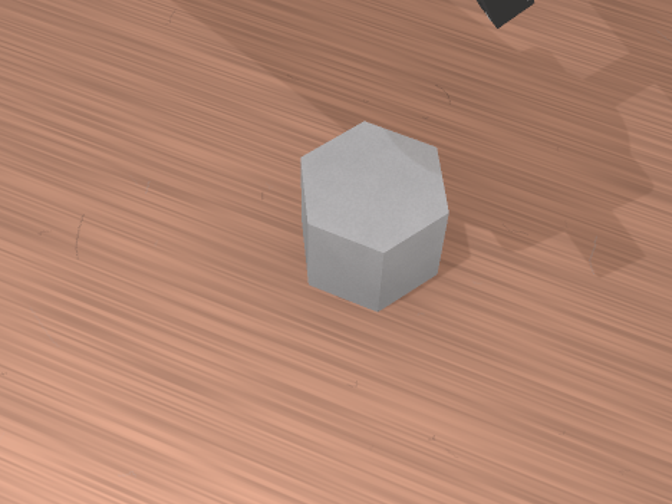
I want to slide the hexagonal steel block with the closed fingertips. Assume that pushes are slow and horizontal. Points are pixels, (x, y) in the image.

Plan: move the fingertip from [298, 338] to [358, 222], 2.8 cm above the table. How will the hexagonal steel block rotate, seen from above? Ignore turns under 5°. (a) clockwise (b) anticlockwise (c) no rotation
c
